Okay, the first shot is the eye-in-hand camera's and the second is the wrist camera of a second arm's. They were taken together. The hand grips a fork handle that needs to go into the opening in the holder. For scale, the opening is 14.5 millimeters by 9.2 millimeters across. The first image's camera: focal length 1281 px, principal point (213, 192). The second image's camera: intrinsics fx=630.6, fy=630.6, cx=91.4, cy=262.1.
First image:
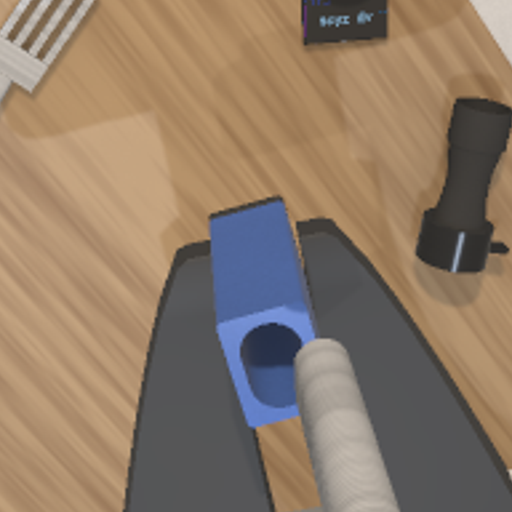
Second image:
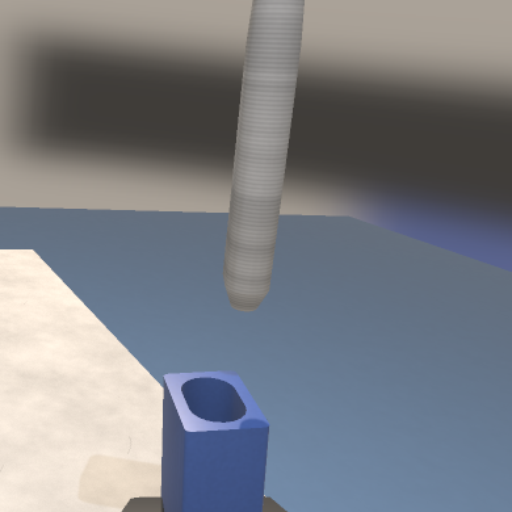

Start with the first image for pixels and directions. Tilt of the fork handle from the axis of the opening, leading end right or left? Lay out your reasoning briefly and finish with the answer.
Leading end at (317, 363)
30 mm back along its center line: (358, 507)
If it were straight, that would be at (346, 501)
The difference has a component of 10.6 px right
At about 8.99 px/mm, that's 10.6 / 8.99 = 1.2 mm
Its rear end leans asin(1.2 / 30) = 2° that way, so its leading end points left
Answer: Left

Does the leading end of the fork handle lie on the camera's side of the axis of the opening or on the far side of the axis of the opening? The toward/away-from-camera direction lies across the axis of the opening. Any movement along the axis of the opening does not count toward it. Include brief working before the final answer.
The first image: leading end at (317, 363), opening at (276, 366)
The second image: leading end at (242, 302), opening at (212, 398)
Let g be the gap along the axis, d the offset away from the first image's camera, and s the offset to the right in the first image
s ≈ 5.7 mm
In the first image it looks 0.5 mm out along the axis: 0.52 g + 0.86 d - 0.03 s = 0.5
In the second image it looks 16.3 mm out along the axis: 0.87 g - 0.49 d + 0.09 s = 16.3
Solving: g = 13.9 mm, d = -7.6 mm
Answer: Camera's side

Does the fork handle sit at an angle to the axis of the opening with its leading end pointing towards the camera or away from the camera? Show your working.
If it were straight, the fork handle would be seen about 31° from end-on
It's seen about 33° from end-on
Its rear end leans 33 - 31 = 2° away from the camera, so its leading end points towards the camera
Answer: Towards

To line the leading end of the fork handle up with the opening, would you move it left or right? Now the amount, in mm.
5.7 mm left

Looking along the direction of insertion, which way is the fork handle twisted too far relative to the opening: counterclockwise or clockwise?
clockwise
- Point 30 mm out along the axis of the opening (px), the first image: (295, 491)
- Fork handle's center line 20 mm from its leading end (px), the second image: (256, 186)
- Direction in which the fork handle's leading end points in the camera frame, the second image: [-0.02, 0.94, 0.34]
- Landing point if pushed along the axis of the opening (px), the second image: (238, 376)
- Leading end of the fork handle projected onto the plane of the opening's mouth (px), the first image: (307, 313)
